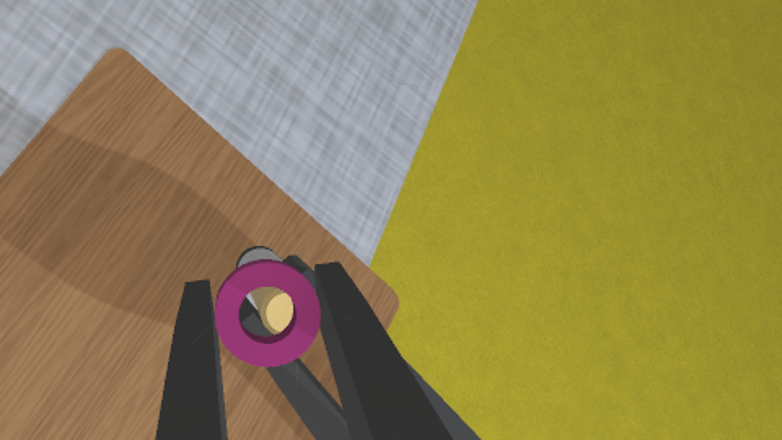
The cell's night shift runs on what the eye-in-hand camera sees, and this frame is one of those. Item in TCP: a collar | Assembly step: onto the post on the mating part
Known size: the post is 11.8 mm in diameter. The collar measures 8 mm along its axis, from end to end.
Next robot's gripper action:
Move the collar 4.9 mm right and 1.1 mm down in the image. Then slide it straight on.
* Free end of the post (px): (286, 313)
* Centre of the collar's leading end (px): (265, 309)
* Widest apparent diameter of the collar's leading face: 101 px
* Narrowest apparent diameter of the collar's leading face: 99 px
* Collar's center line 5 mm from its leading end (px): (266, 312)
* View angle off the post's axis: 11°
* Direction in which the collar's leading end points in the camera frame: [0.03, -0.10, 0.99]
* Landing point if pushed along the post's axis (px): (265, 308)
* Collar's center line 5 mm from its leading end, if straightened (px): (267, 312)
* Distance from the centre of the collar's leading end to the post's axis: 5.1 mm
